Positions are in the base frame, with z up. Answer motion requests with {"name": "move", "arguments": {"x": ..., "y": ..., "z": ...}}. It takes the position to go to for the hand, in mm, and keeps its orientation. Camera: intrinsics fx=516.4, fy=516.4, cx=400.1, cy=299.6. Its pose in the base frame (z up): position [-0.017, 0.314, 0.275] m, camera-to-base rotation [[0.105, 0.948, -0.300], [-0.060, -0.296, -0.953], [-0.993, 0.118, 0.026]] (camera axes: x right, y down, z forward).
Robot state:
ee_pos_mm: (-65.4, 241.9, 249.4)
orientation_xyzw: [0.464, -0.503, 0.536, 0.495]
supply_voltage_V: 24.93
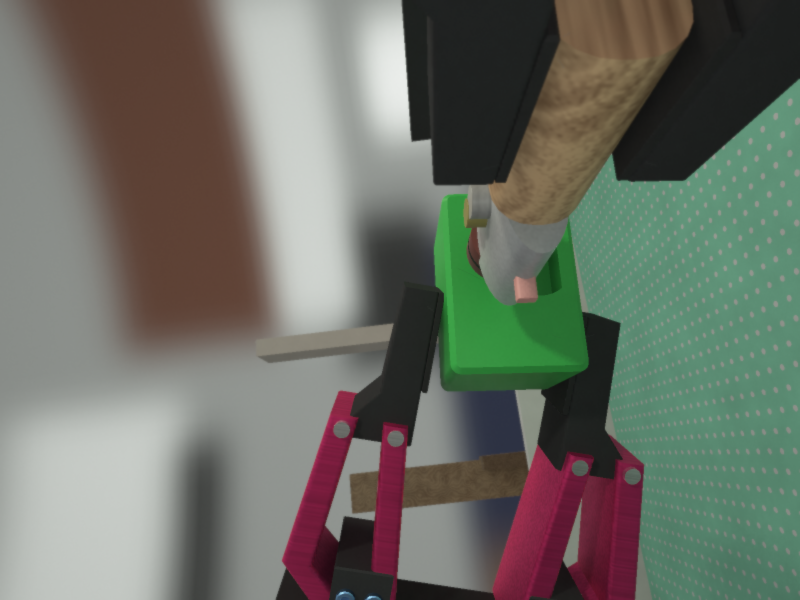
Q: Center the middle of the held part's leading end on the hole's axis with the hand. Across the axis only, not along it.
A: {"name": "move", "arguments": {"x": -64.3, "y": 241.2, "z": 238.3}}
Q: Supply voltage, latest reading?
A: 24.93 V
